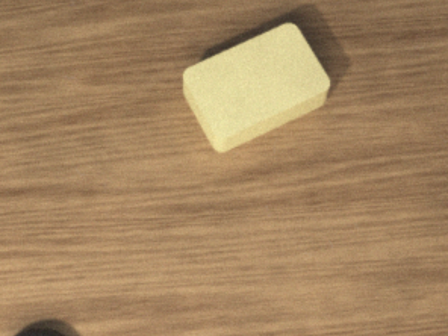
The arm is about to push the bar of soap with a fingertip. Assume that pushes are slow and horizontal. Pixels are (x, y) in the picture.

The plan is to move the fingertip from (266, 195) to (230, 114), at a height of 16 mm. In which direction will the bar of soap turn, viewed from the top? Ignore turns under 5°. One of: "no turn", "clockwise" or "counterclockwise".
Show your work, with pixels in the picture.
In the picture, it goes mostly up.
The center of mass is at (255, 87).
The push's line passes left of the center of mass.
Pushing up, left of the center of mass, turns it clockwise.
Answer: clockwise
